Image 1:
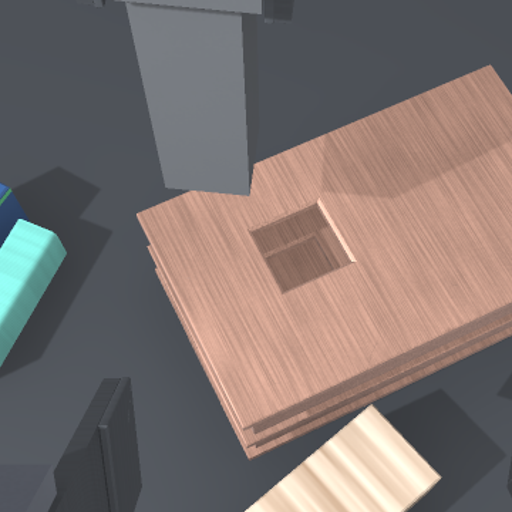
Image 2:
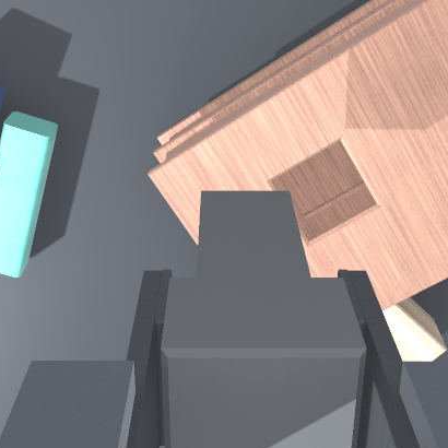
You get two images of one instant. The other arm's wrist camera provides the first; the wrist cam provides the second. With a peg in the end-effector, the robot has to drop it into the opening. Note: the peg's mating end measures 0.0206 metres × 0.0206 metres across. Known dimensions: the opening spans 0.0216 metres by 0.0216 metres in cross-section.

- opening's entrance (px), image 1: (301, 244)
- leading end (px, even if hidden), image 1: (213, 160)
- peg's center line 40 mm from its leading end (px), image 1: (198, 28)
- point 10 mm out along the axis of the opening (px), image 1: (301, 226)
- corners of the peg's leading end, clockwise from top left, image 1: (182, 126), (254, 133), (245, 194), (171, 187)
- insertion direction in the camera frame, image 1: [0.00, 0.29, 0.96]
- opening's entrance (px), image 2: (324, 193)
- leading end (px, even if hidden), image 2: (244, 230)
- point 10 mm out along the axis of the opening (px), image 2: (328, 207)
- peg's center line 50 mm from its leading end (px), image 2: (252, 329)
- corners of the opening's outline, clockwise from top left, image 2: (271, 182), (341, 141), (377, 205), (309, 242)
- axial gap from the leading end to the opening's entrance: 32.0 mm
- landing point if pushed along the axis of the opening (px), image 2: (242, 183)
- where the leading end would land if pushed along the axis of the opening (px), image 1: (223, 228)
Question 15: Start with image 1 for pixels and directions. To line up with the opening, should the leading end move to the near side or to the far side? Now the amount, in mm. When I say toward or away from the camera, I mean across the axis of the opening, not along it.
near side, 6.4 mm
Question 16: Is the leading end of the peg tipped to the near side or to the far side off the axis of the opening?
near side
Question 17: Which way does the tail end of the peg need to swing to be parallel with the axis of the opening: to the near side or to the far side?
near side
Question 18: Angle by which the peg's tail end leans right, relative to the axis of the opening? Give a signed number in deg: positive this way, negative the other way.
+1
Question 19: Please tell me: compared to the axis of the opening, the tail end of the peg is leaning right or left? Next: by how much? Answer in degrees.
right, 1 degree
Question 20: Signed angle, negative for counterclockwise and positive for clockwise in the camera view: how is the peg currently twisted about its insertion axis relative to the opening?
32°
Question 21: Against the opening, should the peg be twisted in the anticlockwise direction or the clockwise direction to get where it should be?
anticlockwise
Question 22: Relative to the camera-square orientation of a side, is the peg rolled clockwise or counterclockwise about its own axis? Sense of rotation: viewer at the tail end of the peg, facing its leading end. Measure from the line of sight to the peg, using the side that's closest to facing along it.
clockwise
